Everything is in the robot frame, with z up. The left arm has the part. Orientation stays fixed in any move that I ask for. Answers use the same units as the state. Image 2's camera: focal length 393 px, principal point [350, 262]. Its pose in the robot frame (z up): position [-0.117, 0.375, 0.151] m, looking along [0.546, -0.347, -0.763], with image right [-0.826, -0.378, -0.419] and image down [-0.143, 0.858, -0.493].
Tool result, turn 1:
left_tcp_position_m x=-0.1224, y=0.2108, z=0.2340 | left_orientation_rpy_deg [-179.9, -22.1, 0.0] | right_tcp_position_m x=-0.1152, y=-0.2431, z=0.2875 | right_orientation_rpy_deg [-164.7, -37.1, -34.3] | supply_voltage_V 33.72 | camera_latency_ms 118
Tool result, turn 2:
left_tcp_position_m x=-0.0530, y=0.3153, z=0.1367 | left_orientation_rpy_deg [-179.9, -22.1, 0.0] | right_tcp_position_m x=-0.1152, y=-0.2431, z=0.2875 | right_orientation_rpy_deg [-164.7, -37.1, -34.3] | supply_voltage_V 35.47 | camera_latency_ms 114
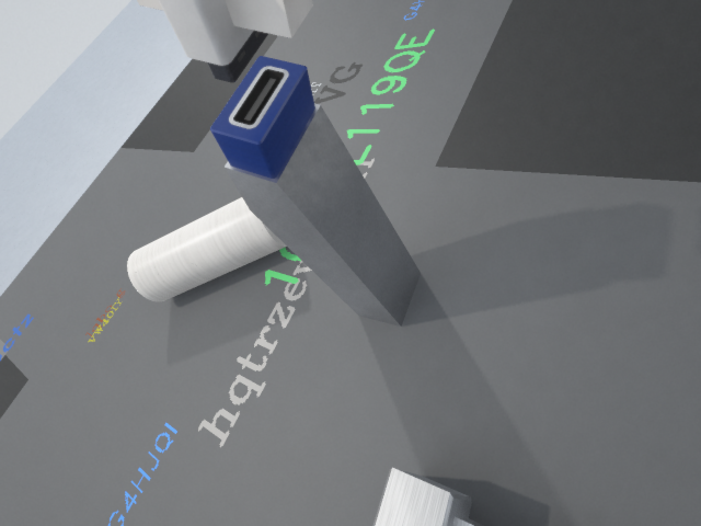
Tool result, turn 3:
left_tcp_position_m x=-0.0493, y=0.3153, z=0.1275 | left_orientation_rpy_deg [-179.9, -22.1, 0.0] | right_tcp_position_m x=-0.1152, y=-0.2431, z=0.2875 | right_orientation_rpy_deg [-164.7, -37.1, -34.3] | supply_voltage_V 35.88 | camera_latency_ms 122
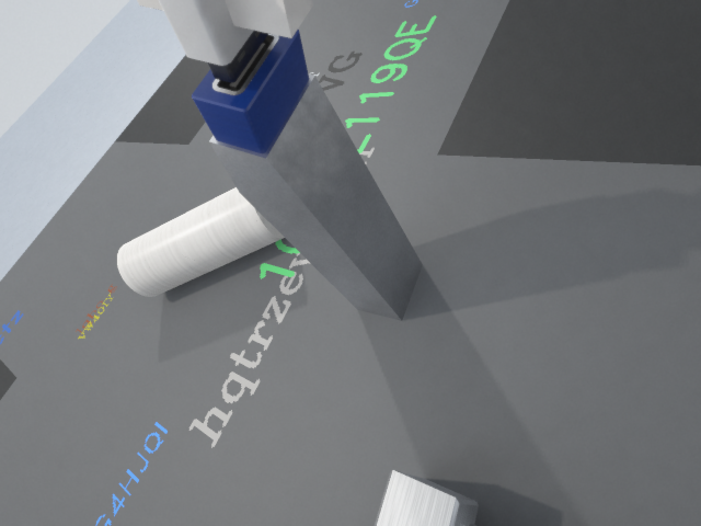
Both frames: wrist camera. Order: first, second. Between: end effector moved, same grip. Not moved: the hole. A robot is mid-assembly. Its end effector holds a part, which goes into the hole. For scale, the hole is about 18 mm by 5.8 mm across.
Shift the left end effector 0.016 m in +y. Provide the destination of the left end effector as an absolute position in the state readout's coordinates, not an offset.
x=-0.0493, y=0.3313, z=0.1275
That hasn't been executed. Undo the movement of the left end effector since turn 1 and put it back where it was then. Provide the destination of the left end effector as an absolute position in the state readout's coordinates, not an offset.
x=-0.1224, y=0.2108, z=0.2340
